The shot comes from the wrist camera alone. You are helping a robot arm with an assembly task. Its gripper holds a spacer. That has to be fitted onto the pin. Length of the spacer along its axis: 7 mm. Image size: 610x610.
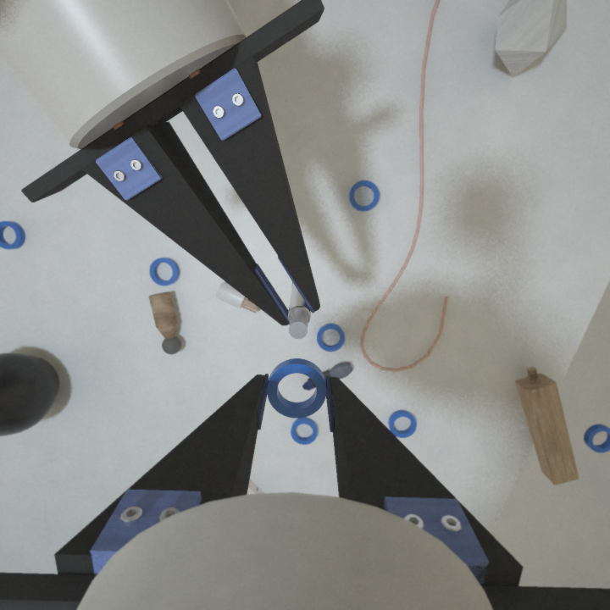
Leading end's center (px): (297, 384)
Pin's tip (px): (298, 330)
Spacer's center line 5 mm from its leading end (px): (296, 389)
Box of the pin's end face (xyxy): [288, 321, 307, 339]
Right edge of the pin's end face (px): (307, 331)
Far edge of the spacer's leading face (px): (295, 410)
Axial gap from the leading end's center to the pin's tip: 4 mm
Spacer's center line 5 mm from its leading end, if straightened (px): (296, 391)
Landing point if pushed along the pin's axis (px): (297, 380)
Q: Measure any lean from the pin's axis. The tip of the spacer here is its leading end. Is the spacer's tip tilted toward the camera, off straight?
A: No.
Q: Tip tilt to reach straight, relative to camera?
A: 6° toward the camera.
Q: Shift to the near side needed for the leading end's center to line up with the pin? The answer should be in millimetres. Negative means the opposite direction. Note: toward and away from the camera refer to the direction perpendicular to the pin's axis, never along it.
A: 26
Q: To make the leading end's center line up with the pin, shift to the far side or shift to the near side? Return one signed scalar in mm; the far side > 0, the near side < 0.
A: -26
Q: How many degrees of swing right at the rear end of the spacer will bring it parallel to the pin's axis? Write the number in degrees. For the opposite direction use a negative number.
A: -1
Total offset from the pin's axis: 26 mm
